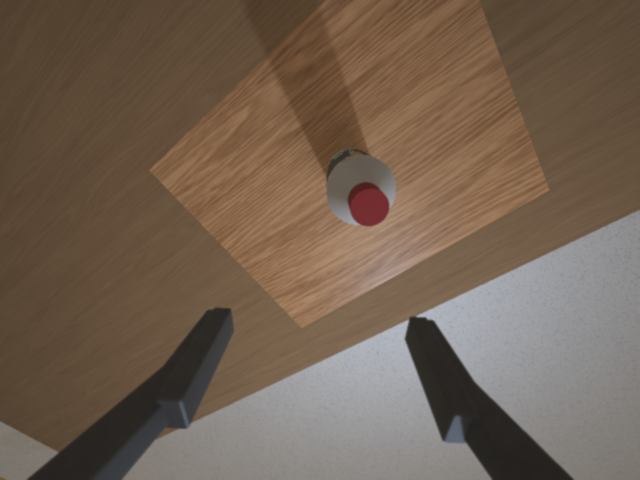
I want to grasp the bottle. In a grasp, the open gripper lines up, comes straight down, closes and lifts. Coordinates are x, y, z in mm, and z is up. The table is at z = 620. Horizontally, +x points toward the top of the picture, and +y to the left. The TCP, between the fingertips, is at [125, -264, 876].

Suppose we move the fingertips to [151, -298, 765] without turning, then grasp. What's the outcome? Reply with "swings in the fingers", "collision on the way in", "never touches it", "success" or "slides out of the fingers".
success

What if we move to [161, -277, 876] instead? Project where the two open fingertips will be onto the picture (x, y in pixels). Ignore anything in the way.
[254, 241] and [457, 250]

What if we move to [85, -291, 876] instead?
[300, 384] and [452, 392]

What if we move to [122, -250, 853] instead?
[222, 292] and [364, 299]

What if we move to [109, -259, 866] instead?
[234, 330] and [385, 337]
